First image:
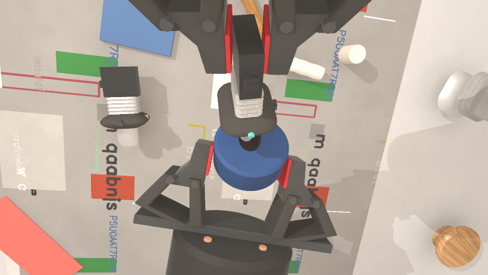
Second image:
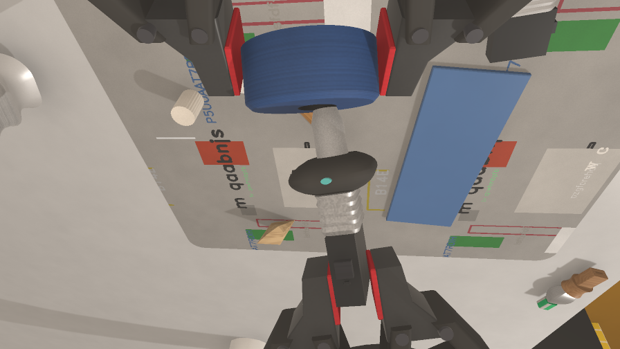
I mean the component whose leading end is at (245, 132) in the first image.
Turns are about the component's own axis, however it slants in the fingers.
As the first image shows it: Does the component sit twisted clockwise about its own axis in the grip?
No
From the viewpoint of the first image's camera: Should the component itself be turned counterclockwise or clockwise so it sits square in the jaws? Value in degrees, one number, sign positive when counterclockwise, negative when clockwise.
-8
